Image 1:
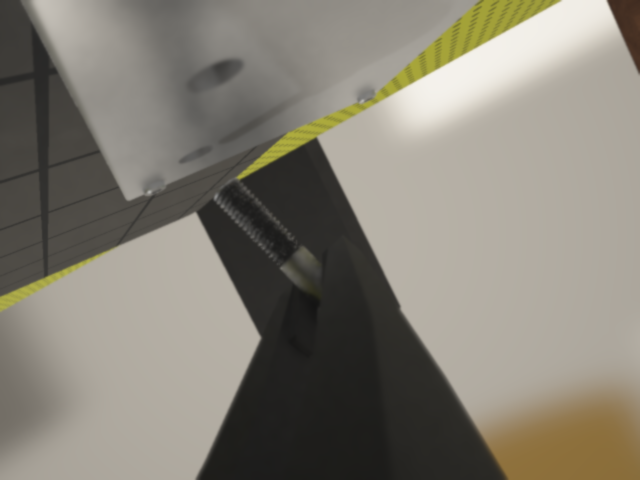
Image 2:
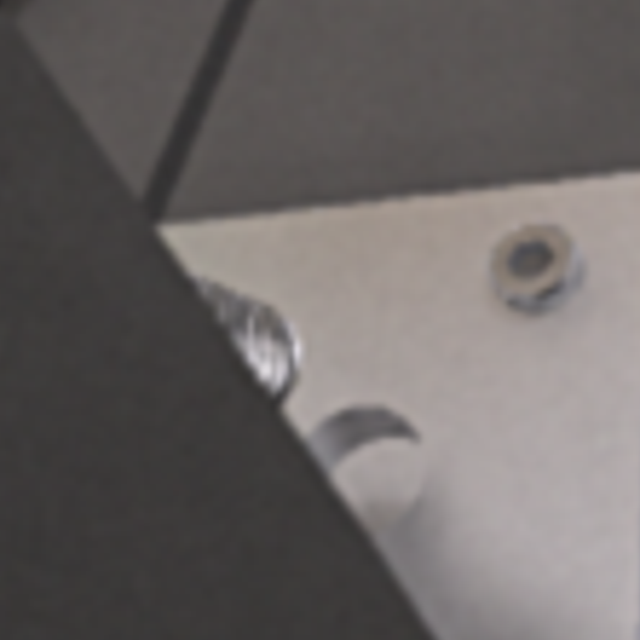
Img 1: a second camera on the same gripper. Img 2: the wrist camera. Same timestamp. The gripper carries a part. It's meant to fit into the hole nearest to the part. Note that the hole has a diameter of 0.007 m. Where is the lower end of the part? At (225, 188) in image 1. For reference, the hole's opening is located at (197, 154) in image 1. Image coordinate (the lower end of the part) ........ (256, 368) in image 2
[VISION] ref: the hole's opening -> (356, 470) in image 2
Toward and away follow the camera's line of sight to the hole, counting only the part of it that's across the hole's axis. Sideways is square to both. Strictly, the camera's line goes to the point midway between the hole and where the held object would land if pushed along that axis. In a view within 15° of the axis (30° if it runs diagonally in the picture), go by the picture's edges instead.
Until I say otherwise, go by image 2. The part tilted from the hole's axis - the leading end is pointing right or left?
right

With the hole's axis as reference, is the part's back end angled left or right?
left

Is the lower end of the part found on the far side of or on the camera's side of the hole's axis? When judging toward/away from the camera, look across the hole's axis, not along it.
far side

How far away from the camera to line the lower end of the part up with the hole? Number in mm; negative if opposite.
-2.7
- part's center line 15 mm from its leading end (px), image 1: (282, 247)
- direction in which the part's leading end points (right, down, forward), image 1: [-0.70, -0.72, 0.02]
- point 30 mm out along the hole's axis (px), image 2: (42, 130)
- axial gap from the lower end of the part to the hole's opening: 7.2 mm
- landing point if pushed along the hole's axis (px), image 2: (321, 438)
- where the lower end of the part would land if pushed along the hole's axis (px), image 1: (206, 152)

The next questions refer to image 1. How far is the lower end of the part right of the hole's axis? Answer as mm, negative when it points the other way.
+1.7

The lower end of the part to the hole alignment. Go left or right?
left
